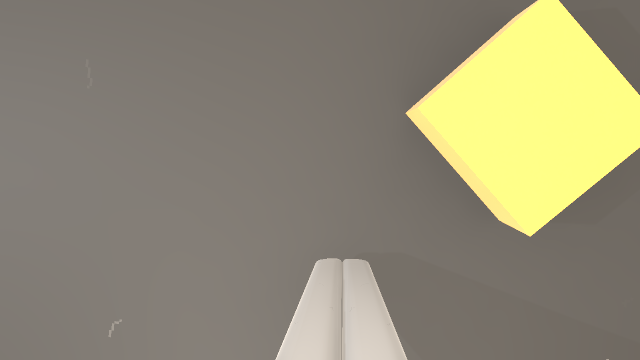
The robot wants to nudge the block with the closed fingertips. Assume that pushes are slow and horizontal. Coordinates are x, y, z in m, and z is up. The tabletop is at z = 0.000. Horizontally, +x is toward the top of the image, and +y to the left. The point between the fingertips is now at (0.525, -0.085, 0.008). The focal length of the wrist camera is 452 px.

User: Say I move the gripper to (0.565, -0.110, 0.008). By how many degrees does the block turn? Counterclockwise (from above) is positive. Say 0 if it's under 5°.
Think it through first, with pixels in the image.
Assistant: The push goes from (342, 266) to (438, 113).
In the image, it goes mostly up.
The center of mass is at (521, 118). Projected to the push's height, it's at (517, 119).
The push's line passes left of the center of mass.
Pushing up, left of the center of mass, turns it clockwise.
Answer: -18

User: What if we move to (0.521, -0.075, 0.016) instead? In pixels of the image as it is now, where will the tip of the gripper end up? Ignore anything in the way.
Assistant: (302, 291)
